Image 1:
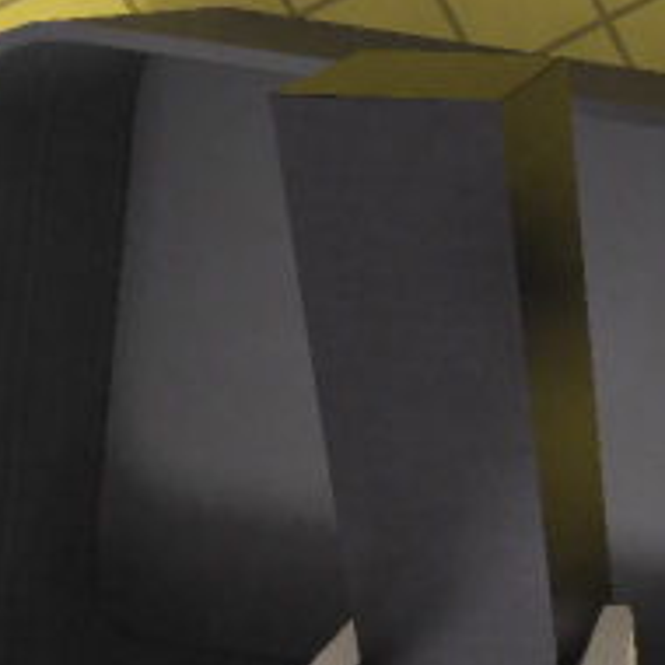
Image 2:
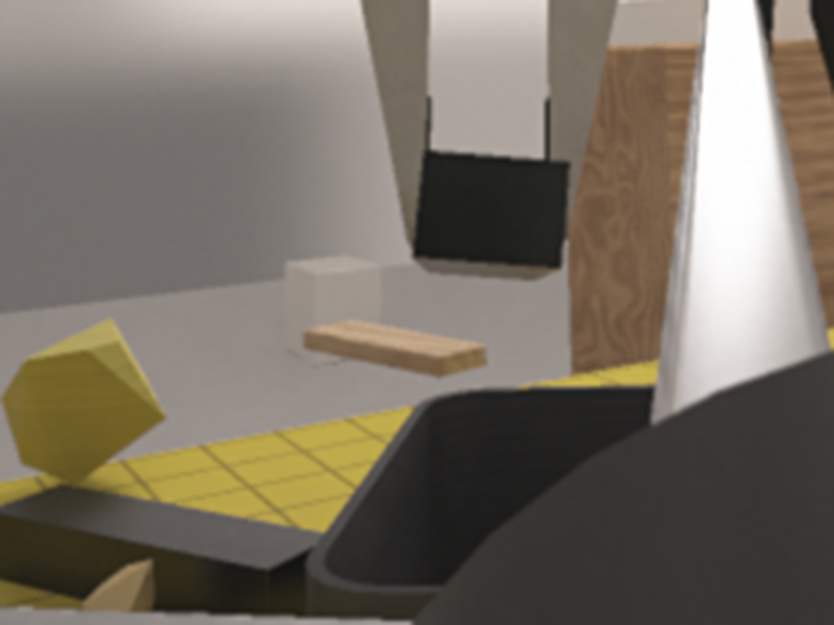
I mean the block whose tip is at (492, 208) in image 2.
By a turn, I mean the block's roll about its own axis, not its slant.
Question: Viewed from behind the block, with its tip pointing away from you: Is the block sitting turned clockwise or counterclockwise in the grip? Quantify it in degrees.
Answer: Counterclockwise, 5°
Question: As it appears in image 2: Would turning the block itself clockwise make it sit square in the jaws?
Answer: No
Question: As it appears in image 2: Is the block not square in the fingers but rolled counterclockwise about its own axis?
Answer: No
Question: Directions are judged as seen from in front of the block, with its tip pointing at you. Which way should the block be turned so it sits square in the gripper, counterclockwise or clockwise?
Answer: Counterclockwise
